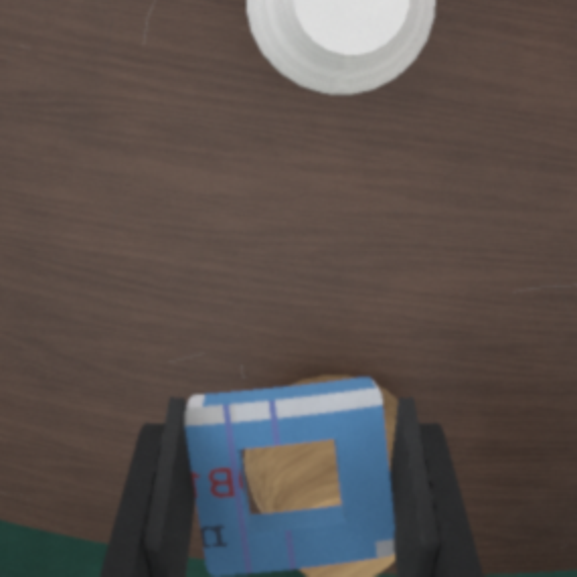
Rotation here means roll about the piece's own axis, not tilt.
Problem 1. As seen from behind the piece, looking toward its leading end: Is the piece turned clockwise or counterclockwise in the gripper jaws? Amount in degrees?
6.2 degrees counterclockwise

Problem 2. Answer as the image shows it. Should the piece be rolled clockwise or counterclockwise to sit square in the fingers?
clockwise

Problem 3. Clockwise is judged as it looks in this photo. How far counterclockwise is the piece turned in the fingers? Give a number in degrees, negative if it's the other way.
+6.2

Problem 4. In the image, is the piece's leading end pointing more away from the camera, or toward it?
away
